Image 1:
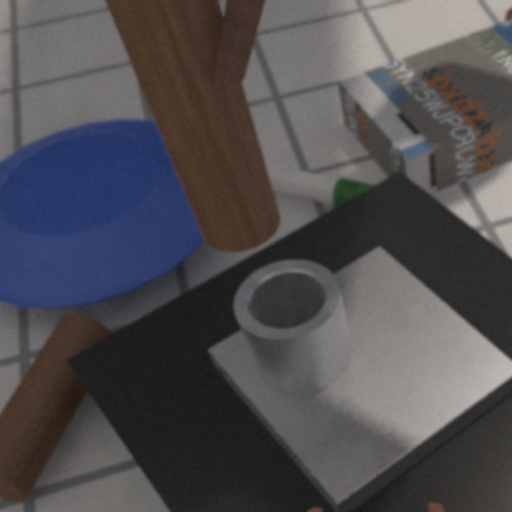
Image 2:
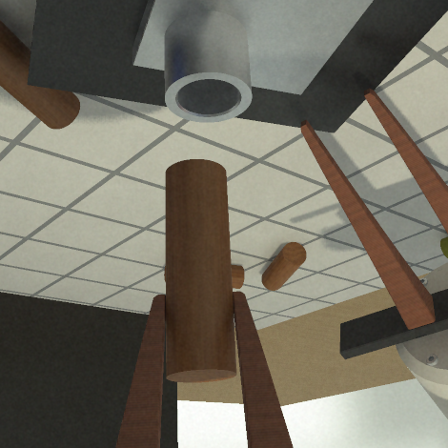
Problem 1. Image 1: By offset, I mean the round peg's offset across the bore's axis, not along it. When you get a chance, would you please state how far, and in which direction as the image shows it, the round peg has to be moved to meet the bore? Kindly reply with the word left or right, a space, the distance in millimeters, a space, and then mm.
right 4.7 mm
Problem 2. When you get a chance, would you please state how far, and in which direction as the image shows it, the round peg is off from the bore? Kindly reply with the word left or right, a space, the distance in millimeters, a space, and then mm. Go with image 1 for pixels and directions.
left 4.7 mm
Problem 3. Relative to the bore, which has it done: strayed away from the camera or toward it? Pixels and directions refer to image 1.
away
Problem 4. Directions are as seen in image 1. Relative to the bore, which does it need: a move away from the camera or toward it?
toward
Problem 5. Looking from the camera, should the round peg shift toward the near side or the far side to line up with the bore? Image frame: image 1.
Near side
